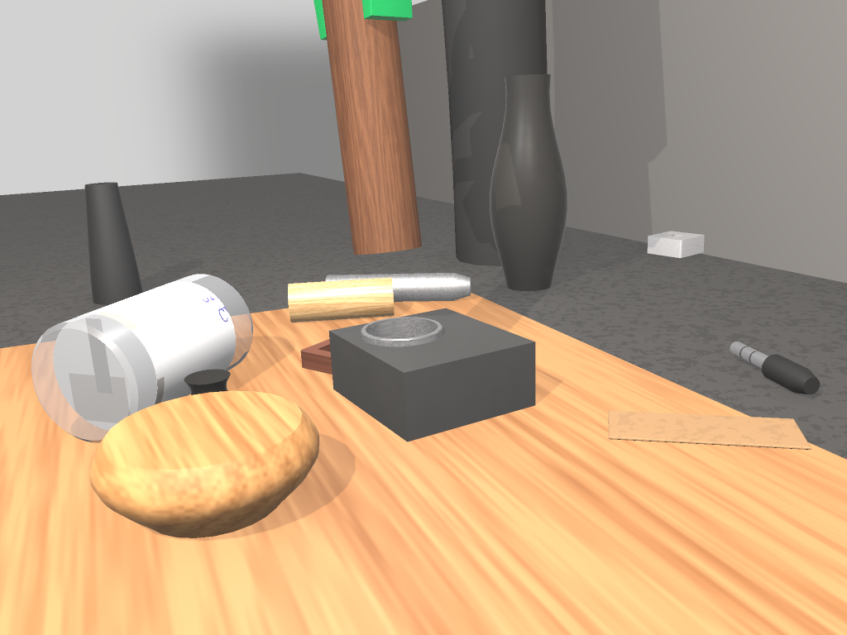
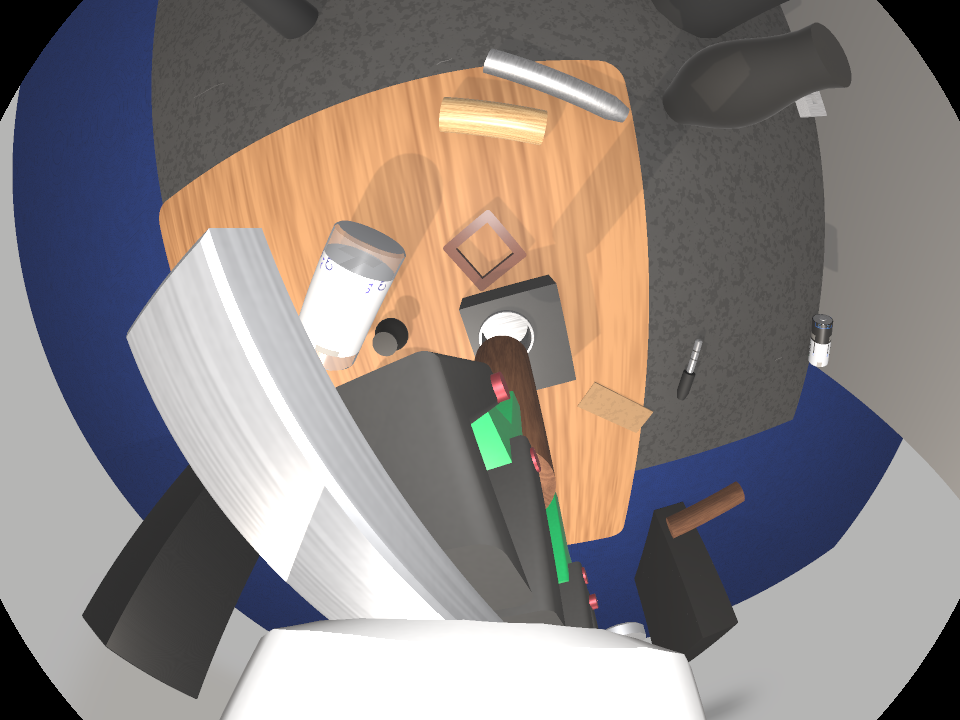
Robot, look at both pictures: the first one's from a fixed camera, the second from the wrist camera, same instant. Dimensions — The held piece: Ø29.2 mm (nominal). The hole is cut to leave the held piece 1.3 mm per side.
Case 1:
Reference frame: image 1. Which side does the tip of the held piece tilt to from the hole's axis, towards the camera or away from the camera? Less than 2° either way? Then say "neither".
Towards

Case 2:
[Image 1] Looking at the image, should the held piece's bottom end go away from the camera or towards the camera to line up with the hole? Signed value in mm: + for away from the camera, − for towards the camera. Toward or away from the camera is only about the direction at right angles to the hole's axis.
0

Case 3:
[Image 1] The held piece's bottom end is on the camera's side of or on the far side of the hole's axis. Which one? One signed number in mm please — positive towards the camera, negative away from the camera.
0

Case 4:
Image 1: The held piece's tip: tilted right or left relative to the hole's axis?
Right
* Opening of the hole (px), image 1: [401, 327]
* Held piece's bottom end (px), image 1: [387, 250]
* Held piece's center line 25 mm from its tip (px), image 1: [380, 191]
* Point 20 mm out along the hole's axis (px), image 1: [399, 283]
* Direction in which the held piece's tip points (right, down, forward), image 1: [0.11, 0.98, 0.15]
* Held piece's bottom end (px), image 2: [502, 361]
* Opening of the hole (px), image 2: [506, 338]
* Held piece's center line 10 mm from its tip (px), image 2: [501, 367]
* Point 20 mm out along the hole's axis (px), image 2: [508, 351]
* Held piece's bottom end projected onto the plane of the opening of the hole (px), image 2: [500, 337]
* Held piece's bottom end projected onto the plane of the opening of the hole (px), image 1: [392, 328]

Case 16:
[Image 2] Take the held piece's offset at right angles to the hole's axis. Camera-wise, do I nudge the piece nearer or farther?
farther

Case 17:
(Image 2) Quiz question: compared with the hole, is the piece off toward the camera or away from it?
Toward it
